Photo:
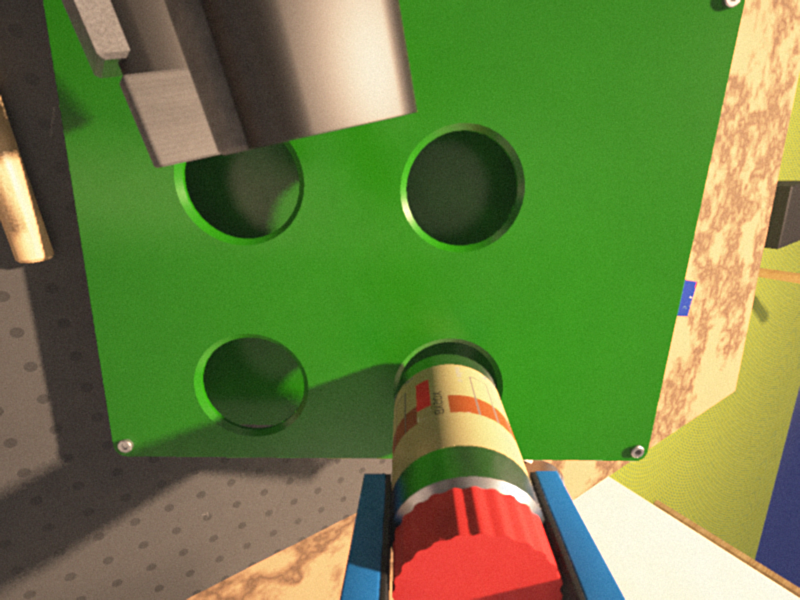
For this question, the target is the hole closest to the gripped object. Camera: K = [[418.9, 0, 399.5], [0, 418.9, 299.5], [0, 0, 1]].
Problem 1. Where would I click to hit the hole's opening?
(448, 390)
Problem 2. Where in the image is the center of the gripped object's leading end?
(444, 396)
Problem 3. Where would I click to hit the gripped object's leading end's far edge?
(456, 431)
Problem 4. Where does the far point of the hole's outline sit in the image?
(461, 432)
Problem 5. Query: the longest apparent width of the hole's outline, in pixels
100 px
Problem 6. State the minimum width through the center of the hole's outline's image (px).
90 px
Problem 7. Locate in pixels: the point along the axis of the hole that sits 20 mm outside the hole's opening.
(456, 417)
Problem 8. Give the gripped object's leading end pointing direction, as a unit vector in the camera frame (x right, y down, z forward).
[0.01, -0.35, 0.94]
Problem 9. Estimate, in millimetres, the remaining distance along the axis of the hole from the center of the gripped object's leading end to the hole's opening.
4.6 mm
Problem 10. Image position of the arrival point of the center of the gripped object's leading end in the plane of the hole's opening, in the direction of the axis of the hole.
(443, 390)
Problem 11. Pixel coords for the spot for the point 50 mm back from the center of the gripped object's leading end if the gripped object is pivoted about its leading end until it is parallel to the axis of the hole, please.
(471, 487)
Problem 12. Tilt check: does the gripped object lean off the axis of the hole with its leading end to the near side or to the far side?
Near side
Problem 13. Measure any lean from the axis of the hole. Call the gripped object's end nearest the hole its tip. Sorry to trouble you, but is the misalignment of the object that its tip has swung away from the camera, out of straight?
No
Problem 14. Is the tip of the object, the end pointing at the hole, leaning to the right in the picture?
Yes
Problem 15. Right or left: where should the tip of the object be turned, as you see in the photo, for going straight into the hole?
left
